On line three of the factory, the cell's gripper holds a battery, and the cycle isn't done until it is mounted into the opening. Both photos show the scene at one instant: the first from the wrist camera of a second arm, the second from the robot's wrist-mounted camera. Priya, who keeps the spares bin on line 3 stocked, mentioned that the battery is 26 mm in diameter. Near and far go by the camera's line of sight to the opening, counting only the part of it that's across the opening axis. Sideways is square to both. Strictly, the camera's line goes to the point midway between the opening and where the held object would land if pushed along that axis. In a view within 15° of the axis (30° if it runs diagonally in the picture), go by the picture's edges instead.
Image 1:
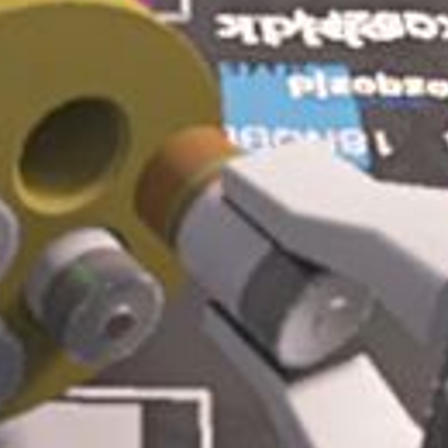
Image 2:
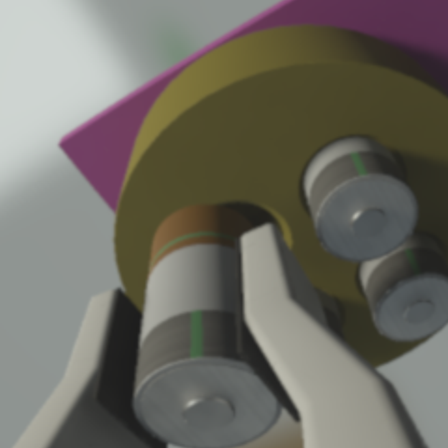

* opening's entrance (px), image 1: (74, 155)
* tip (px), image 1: (181, 177)
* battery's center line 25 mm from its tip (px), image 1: (251, 243)
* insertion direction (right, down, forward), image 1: [-0.47, -0.56, 0.68]
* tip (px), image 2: (206, 249)
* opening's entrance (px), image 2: (238, 245)
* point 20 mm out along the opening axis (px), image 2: (240, 291)
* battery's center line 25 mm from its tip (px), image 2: (207, 317)
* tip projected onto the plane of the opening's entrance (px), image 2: (207, 206)
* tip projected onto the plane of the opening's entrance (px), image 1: (133, 133)
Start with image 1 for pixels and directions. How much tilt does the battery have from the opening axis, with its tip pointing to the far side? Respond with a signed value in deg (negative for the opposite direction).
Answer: -3
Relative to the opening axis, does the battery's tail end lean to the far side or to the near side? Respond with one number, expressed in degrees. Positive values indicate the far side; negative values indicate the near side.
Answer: 3
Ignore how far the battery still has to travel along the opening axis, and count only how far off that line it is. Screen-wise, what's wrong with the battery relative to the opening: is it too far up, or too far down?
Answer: It's too far up on the screen.
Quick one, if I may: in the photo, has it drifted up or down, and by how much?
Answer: Up, 13 mm
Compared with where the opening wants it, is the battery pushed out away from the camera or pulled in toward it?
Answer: Pushed out
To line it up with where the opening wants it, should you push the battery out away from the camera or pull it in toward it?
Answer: Pull in
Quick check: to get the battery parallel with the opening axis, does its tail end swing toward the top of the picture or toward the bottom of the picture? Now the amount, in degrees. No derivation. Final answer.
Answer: 0°
